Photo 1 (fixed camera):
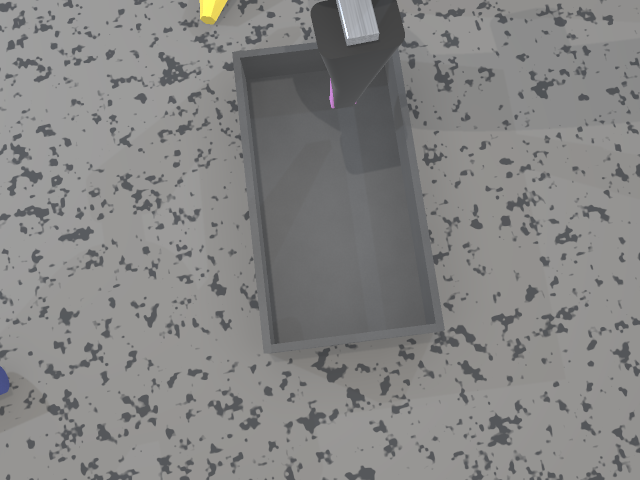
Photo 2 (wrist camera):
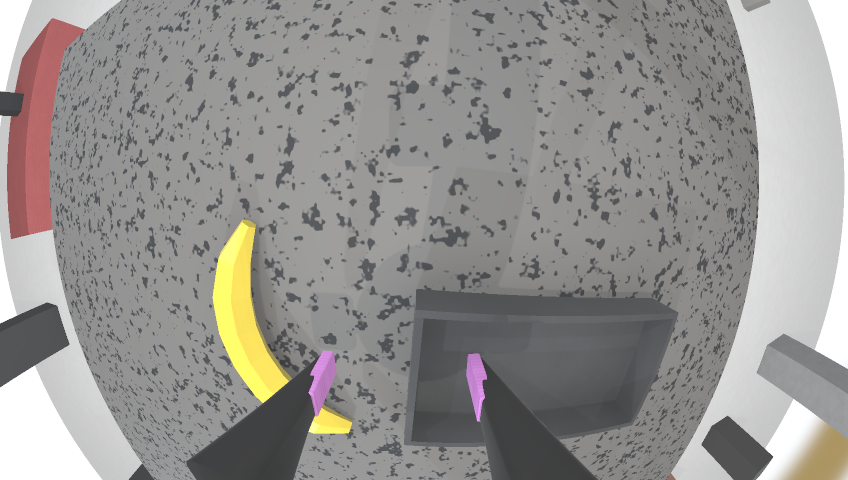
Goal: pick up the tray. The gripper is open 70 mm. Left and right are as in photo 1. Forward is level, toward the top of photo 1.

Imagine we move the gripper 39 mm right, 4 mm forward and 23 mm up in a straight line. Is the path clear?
Yes
